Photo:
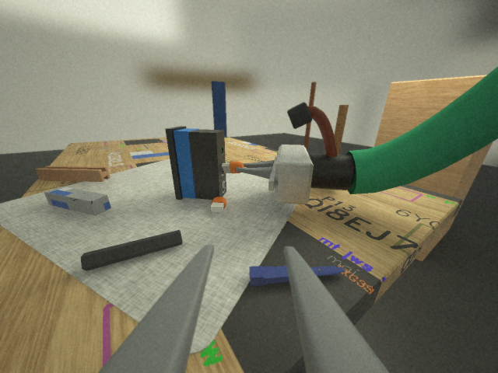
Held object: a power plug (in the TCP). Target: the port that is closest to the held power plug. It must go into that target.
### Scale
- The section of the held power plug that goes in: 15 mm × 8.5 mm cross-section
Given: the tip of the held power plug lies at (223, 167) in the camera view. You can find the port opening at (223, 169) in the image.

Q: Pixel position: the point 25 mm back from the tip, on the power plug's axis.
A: (240, 167)
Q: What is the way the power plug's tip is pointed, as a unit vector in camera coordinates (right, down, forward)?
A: [-0.98, 0.01, 0.18]
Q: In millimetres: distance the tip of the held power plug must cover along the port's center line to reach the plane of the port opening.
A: 0.8 mm
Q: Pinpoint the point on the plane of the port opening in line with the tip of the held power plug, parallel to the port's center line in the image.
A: (223, 167)
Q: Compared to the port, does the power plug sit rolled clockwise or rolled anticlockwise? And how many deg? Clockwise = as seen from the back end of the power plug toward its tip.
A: Can't tell exactly from this view: somewhere between 9 degrees anticlockwise and 54 degrees anticlockwise. I'd look again from closer, or from another side.
